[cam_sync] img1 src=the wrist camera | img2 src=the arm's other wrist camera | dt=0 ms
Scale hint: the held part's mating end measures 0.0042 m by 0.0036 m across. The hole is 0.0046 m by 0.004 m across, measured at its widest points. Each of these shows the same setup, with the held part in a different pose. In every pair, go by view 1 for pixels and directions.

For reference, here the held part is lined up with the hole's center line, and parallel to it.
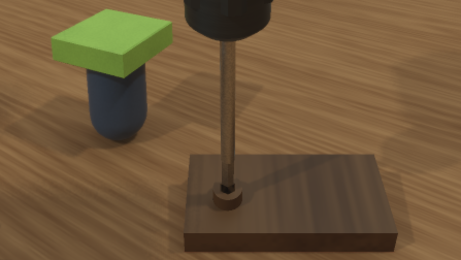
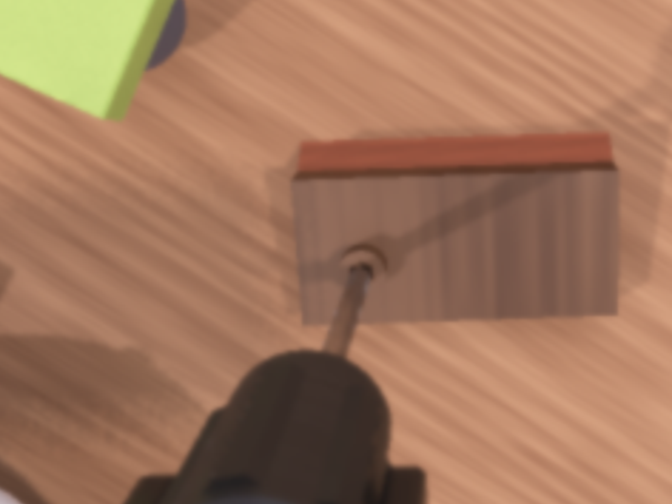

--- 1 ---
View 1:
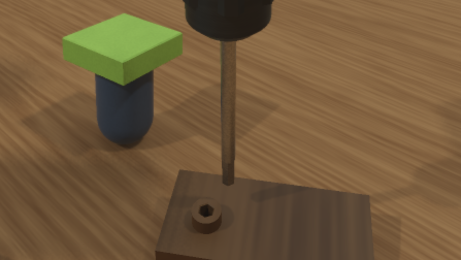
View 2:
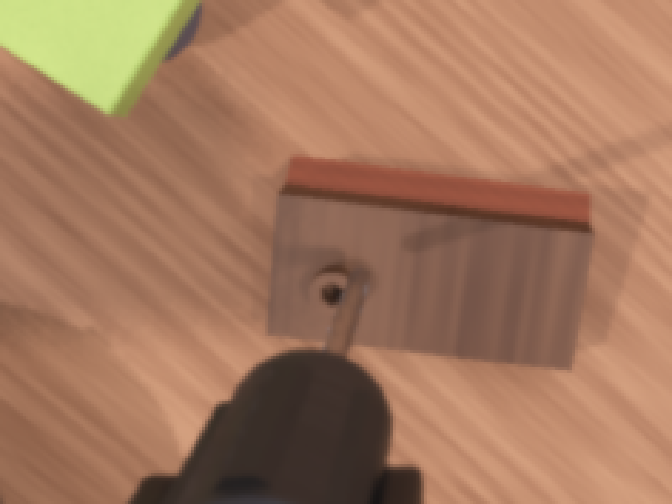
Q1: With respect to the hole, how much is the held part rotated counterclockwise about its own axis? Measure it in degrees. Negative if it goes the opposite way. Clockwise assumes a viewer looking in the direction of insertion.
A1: 5
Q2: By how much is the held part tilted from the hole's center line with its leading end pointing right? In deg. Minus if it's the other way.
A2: 0
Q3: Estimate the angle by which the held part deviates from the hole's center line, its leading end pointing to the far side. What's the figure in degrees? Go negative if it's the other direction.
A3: 0
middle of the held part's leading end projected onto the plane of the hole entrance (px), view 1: (228, 194)

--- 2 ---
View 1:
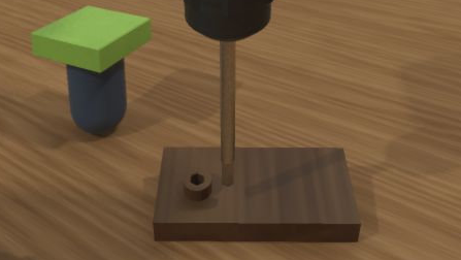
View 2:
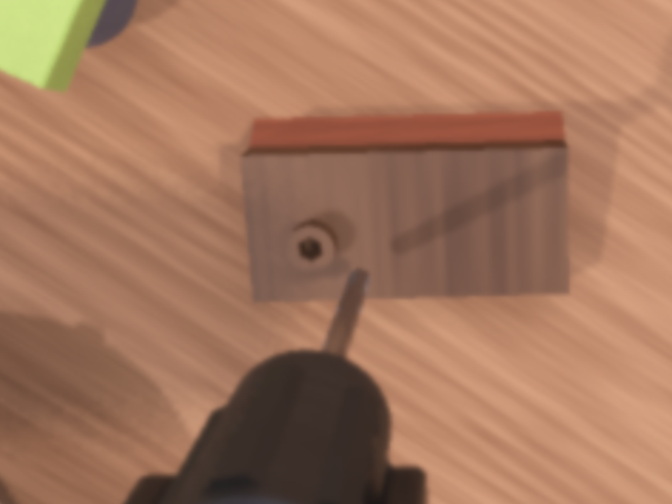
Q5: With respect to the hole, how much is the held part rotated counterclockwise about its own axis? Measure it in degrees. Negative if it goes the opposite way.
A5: 0
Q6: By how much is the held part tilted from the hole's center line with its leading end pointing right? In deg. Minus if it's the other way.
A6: 0
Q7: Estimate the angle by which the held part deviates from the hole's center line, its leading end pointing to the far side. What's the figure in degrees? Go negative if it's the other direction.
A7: 0
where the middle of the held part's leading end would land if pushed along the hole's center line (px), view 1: (227, 191)

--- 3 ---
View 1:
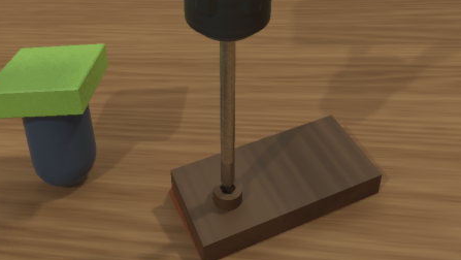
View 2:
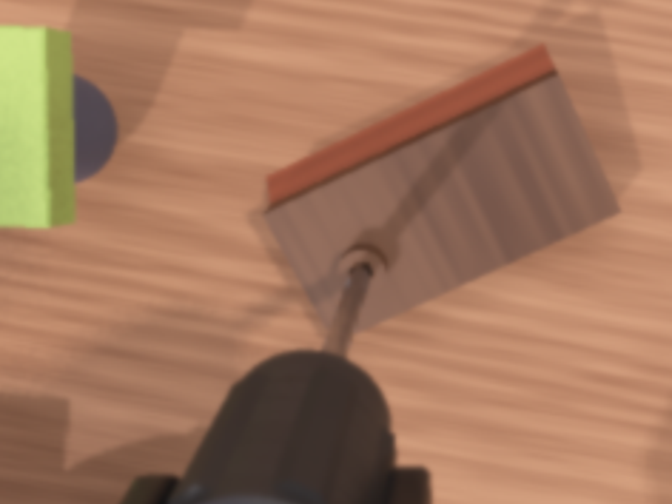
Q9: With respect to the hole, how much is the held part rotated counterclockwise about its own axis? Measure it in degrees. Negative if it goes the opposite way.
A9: 0
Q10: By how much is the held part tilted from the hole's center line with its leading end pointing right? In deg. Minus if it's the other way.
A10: 0
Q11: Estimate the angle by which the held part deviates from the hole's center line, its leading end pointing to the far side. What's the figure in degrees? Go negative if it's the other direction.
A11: 0
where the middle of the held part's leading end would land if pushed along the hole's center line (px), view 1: (227, 187)

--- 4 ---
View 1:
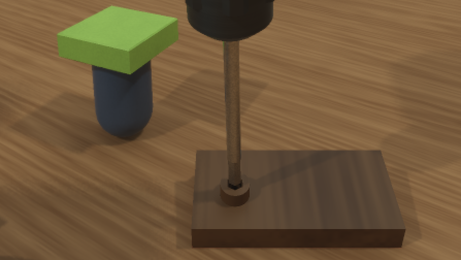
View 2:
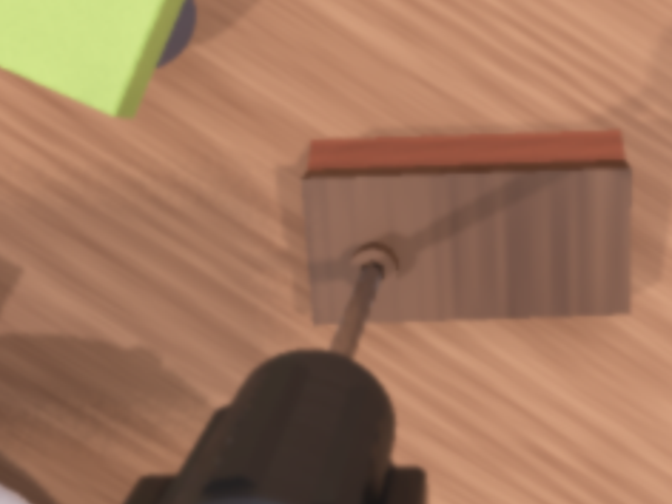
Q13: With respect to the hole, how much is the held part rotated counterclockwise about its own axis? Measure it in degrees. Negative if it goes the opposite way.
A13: 0
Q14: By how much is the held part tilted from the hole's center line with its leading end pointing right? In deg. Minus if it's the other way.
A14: 1
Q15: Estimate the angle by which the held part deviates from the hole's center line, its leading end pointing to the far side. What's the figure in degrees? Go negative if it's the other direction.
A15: 0
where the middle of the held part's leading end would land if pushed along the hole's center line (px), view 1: (234, 183)

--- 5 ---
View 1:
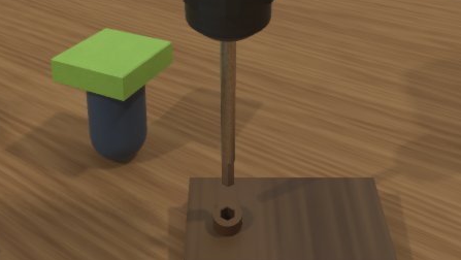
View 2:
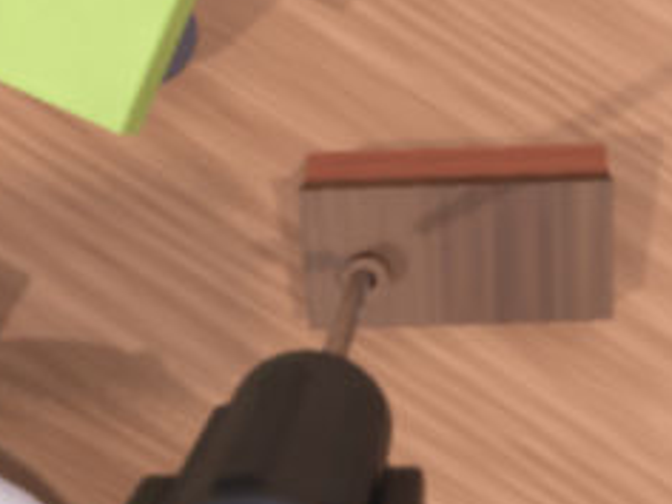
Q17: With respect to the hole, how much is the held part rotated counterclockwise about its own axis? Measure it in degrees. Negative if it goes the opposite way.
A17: -3
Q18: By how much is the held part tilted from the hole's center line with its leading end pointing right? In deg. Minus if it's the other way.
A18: 0
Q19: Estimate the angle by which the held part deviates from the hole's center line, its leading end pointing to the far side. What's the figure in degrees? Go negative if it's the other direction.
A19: 0
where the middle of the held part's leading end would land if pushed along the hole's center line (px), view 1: (228, 202)
